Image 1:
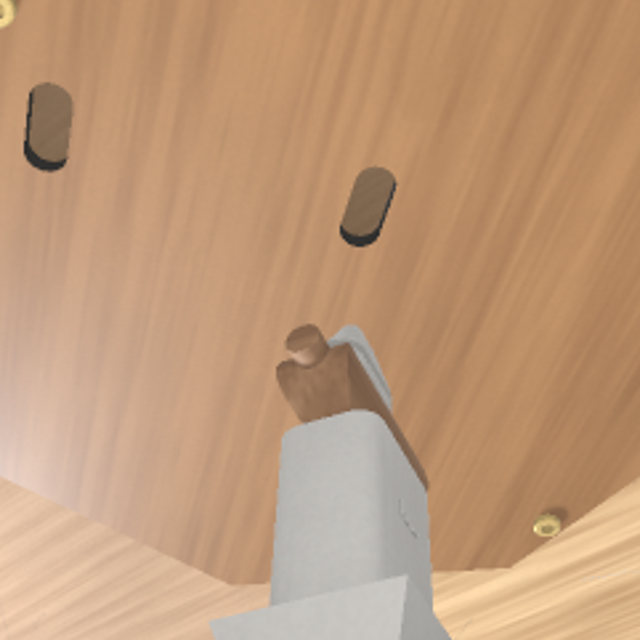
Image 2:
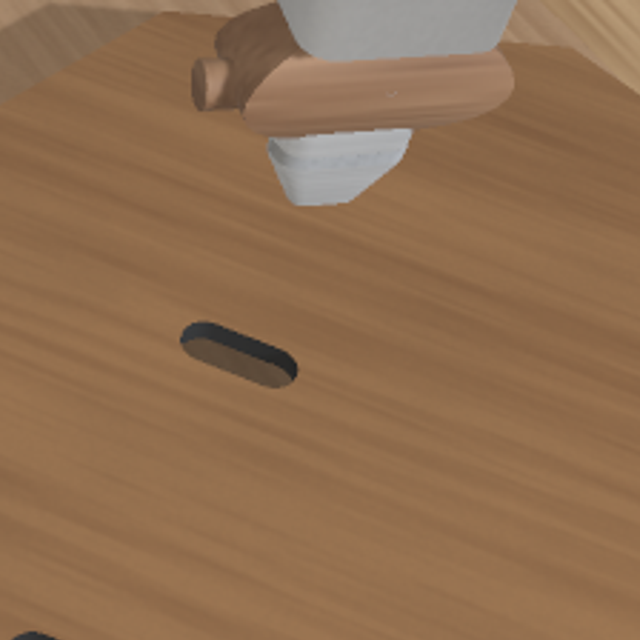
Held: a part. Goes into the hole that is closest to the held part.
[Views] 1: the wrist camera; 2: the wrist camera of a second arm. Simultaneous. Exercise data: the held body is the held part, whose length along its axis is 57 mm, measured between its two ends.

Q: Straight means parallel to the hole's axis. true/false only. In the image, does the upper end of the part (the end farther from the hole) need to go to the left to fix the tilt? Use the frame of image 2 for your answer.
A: true
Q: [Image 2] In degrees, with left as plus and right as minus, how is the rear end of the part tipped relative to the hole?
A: -3.7°
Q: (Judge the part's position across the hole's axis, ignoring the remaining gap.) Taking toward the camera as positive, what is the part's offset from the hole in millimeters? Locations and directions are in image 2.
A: 0.9 mm
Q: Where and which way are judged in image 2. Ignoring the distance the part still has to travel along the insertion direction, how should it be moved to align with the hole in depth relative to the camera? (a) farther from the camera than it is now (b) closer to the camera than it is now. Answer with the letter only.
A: a
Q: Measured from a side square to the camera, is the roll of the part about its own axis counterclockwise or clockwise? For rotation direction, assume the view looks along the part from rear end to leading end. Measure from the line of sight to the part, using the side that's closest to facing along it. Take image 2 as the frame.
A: Counterclockwise
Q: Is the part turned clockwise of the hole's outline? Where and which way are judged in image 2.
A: No.
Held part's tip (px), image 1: (357,343)
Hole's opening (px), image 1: (367,207)
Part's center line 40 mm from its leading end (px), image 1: (355,630)
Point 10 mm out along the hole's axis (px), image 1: (367,248)
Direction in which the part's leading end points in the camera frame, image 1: [0.01, -0.68, 0.73]
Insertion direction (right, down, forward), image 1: [0.01, -0.64, 0.77]
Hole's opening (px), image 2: (239,354)
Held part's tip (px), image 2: (320,193)
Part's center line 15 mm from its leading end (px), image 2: (367,59)
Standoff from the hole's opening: 24.9 mm
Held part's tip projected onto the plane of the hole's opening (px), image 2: (273,369)
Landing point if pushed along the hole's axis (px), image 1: (358,231)
